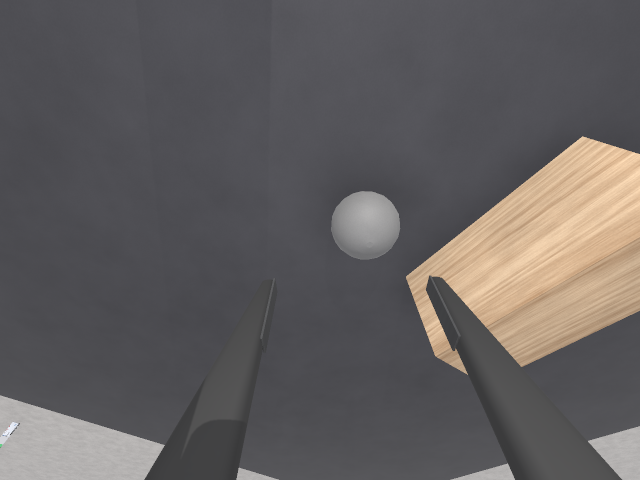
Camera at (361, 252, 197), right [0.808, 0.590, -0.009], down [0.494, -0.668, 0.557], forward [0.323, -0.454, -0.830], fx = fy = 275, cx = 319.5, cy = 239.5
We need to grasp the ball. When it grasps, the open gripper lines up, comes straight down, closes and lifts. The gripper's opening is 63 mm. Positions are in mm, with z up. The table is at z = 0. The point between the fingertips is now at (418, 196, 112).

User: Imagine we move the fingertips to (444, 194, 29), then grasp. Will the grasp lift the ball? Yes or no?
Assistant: Yes
